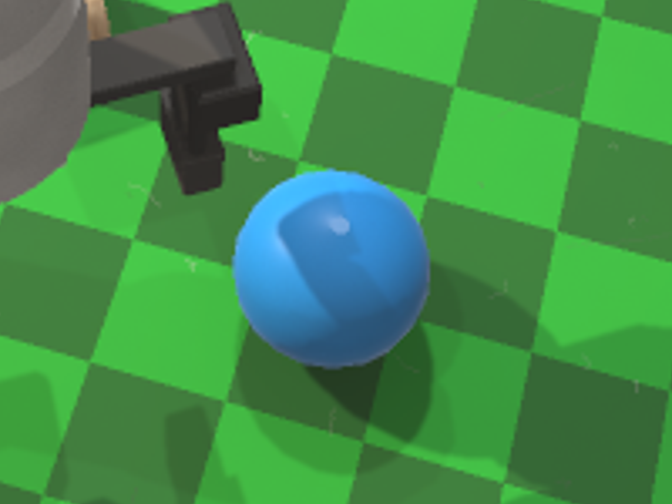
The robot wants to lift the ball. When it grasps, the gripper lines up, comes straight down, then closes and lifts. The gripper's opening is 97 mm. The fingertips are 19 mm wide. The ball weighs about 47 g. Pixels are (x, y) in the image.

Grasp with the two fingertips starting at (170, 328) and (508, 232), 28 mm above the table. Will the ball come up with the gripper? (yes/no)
yes
